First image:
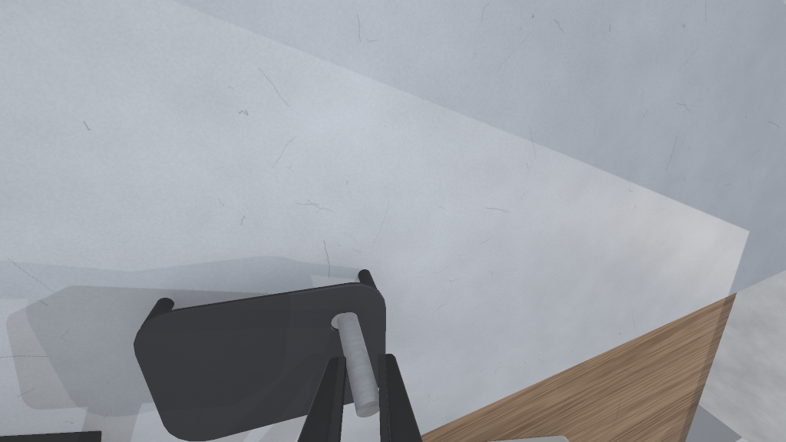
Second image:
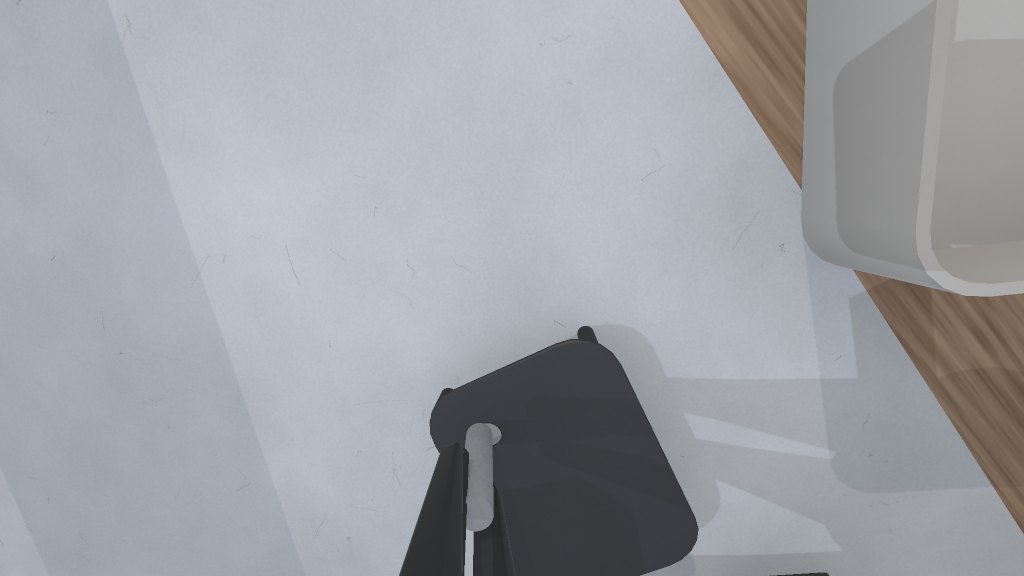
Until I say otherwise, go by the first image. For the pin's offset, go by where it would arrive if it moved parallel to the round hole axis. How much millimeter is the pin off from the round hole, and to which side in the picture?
2.0 mm to the right

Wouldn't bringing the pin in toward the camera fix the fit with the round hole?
No

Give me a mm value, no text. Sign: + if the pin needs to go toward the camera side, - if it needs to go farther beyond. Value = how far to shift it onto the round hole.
-1.4

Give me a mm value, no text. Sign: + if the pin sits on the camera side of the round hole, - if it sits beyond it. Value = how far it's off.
1.4

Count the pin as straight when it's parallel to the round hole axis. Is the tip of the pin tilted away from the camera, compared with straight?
No

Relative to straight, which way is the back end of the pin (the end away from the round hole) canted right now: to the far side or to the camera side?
Far side

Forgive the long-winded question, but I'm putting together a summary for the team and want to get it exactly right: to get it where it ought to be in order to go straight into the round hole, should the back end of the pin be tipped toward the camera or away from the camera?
Toward
